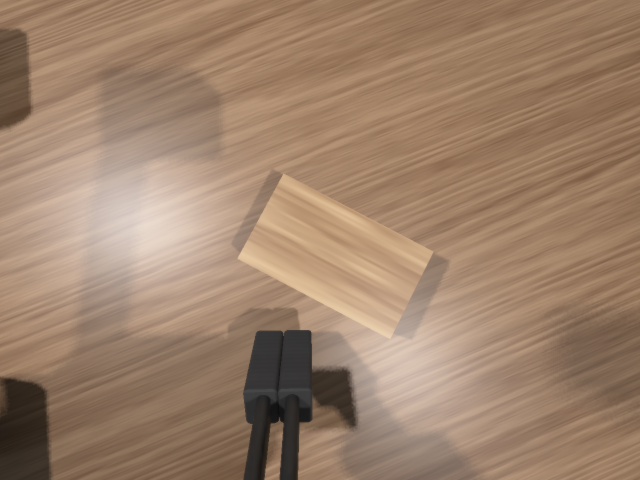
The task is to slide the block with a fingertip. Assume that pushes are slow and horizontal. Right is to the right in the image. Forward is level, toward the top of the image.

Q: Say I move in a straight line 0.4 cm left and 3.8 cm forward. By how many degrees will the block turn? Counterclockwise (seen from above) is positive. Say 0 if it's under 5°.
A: -33
